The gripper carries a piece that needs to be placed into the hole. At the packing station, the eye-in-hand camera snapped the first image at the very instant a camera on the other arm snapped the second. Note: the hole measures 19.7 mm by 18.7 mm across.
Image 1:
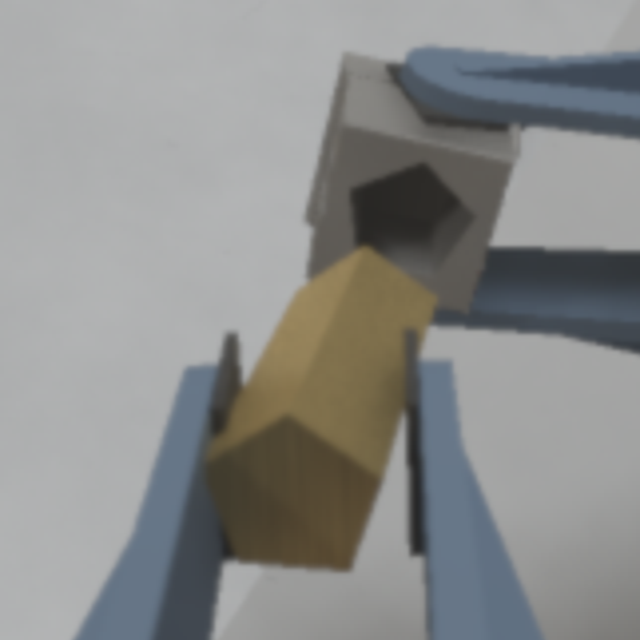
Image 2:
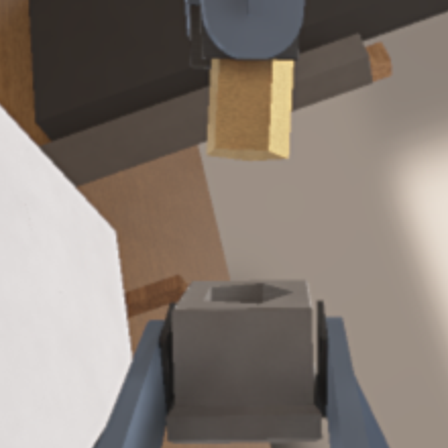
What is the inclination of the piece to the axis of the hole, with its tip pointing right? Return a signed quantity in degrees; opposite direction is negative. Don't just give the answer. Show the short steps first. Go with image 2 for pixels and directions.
Tip at [245, 155]
20 mm back along its center line: [250, 65]
If it were straight, that would be at [243, 62]
The difference has a component of 6.7 px right
At about 4.59 px/mm, that's 6.7 / 4.59 = 1.5 mm
Its rear end leans asin(1.5 / 20) = 4° that way, so its tip points left
Final answer: -4
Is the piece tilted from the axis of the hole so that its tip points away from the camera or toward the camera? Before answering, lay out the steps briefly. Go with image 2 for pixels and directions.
If it were straight, the piece would be seen about 89° from end-on
It's seen about 98° from end-on
Its rear end leans 98 - 89 = 9° away from the camera, so its tip points toward the camera
Final answer: Toward
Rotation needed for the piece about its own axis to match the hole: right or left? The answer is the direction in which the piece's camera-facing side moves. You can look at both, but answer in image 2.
Left
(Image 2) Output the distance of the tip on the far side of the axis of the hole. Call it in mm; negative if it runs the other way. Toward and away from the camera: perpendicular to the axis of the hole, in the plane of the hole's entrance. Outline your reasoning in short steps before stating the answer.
Image 2: tip at [245, 155], hole at [246, 293]
Image 1: tip at [366, 314], hole at [408, 221]
Let g be the gap along the axis, d the offset away from image 2's camera, and s the offset to the right in image 2
s ≈ 0.6 mm
In image 2 it looks 29.8 mm out along the axis: 0.97 g + 0.23 d = 29.8
In image 1 it looks -5.3 mm across the axis (right is positive): -0.98 d + 0.18 s = -5.3
Solving: g = 29.4 mm, d = 5.5 mm
Final answer: +5.5
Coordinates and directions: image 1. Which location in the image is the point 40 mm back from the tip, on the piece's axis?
[296, 488]
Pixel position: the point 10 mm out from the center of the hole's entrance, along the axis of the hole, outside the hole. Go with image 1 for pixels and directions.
[407, 253]
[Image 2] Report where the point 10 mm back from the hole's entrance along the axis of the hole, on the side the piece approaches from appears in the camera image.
[245, 246]
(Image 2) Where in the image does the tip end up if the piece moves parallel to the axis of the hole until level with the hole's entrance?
[248, 287]
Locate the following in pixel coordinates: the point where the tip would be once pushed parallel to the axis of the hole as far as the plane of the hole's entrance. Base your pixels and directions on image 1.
[373, 212]
